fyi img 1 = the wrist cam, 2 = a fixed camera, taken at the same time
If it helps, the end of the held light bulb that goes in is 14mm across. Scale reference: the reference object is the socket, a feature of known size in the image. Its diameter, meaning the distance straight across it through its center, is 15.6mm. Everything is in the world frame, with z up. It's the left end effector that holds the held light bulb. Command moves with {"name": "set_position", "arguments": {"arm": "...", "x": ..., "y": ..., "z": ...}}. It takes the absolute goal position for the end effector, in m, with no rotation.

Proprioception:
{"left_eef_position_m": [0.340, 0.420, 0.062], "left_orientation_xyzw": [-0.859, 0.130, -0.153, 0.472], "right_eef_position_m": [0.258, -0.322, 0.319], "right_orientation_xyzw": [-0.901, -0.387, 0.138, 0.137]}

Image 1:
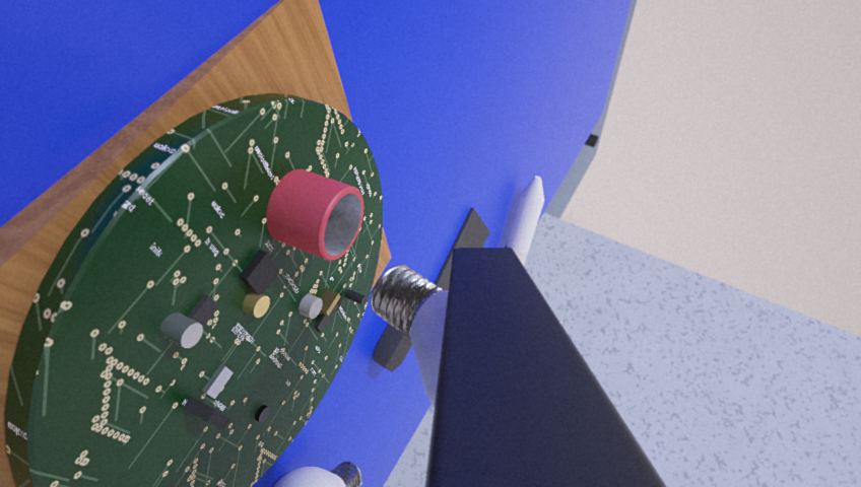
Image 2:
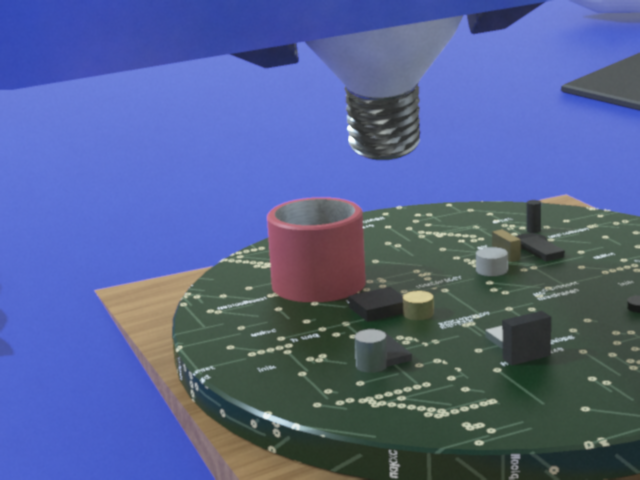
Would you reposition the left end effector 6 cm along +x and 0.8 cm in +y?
{"name": "set_position", "arguments": {"arm": "left", "x": 0.400, "y": 0.428, "z": 0.062}}
